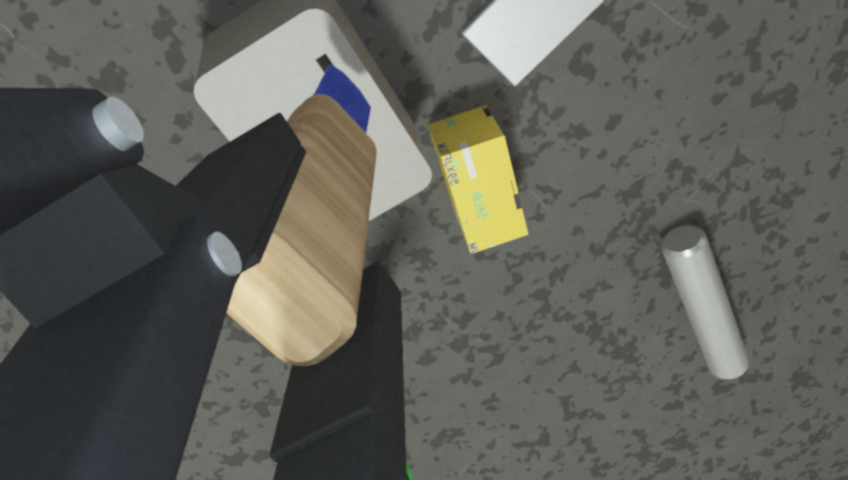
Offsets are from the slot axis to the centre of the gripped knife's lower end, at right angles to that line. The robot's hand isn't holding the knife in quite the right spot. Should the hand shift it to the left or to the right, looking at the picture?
It should shift it to the left.
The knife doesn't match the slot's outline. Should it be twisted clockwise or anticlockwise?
clockwise
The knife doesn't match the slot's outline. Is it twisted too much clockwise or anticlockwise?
anticlockwise
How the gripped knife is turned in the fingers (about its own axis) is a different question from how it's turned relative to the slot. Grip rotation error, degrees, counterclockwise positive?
+11°
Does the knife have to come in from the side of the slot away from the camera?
No
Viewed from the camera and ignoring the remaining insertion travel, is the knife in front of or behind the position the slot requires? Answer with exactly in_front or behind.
in_front
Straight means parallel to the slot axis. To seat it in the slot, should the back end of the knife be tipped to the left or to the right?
right
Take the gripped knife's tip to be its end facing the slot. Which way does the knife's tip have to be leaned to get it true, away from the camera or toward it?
Toward
